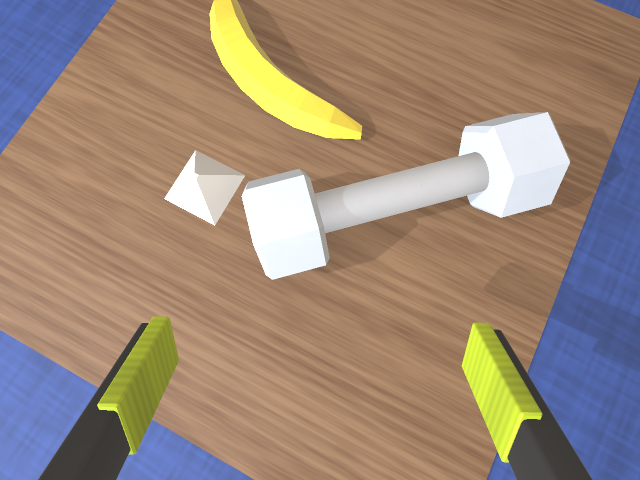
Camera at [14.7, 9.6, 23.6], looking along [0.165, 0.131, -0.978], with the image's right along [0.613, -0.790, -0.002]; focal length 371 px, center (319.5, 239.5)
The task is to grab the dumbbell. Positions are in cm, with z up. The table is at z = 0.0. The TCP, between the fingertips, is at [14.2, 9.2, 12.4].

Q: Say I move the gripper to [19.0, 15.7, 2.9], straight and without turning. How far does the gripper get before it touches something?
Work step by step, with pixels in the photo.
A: Path of the gripper's tip: [320, 341] to [283, 194]
Height above the table: 12.4 cm to 2.9 cm
After 11.3 cm, a finger hits the dumbbell at [362, 211].
Answer: About 11.3 cm
